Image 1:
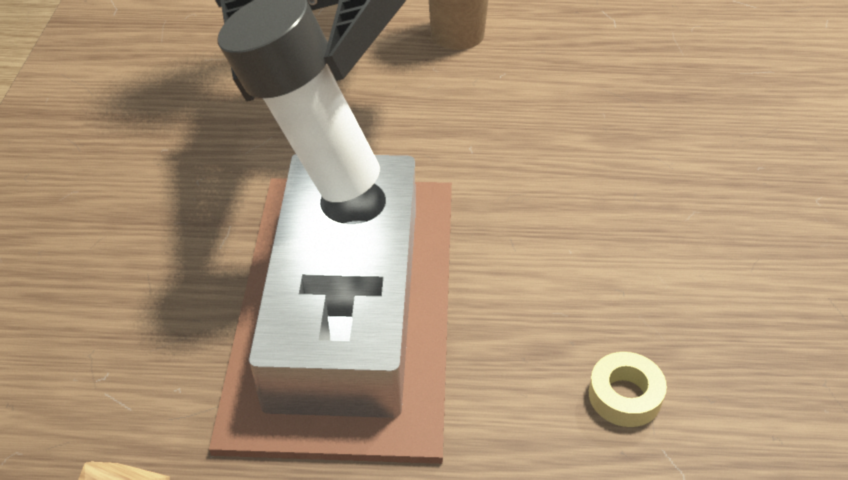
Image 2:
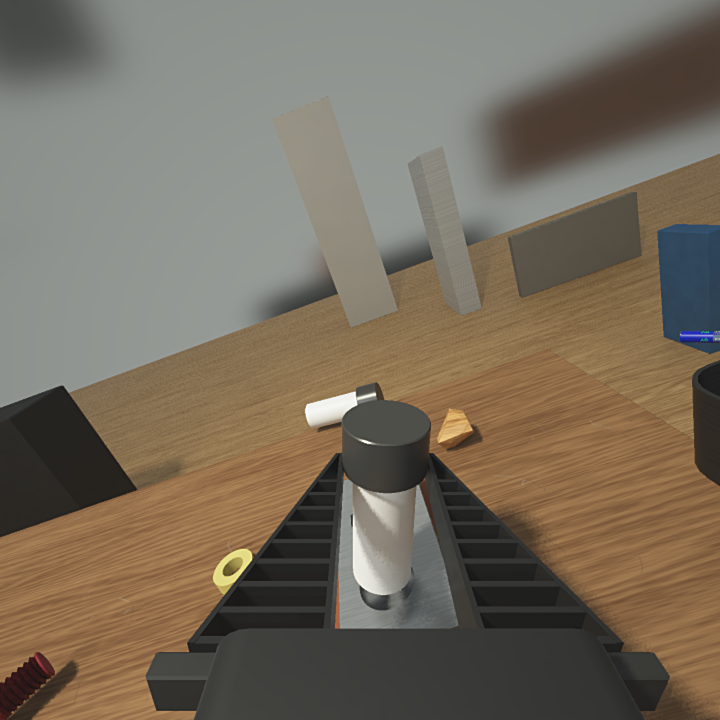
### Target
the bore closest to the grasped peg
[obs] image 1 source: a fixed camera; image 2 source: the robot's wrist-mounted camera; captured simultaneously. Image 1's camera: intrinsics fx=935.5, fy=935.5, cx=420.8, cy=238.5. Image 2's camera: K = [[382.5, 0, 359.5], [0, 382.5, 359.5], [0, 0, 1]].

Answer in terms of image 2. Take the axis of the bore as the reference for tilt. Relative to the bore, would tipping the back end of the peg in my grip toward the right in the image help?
No
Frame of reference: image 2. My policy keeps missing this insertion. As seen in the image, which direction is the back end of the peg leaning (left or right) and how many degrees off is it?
Right, 19 degrees
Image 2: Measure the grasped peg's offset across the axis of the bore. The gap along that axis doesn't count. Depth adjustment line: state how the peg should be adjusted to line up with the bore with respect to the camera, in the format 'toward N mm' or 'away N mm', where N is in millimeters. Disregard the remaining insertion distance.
away 2 mm
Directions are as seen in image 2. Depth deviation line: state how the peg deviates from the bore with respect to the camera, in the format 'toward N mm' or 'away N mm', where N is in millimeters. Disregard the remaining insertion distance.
toward 2 mm
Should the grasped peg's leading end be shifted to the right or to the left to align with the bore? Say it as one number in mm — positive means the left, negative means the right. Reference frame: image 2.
1
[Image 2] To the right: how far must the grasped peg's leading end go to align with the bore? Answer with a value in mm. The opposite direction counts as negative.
-1
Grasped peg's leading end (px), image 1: (349, 178)
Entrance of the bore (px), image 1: (352, 201)
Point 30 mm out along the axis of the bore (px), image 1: (348, 150)
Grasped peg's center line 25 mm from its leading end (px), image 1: (325, 136)
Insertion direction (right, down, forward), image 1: [0.01, 0.69, 0.72]
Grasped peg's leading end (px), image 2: (382, 568)
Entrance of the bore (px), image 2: (386, 581)
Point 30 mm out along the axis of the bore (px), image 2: (367, 540)
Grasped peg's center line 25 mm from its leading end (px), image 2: (383, 529)
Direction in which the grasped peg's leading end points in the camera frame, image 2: [0.00, 0.93, 0.36]
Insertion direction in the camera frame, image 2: [0.33, 0.87, 0.35]
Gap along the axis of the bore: 12 mm
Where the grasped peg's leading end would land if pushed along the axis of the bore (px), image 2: (389, 584)
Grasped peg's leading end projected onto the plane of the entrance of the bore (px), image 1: (350, 198)
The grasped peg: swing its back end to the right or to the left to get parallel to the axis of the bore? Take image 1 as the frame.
Right
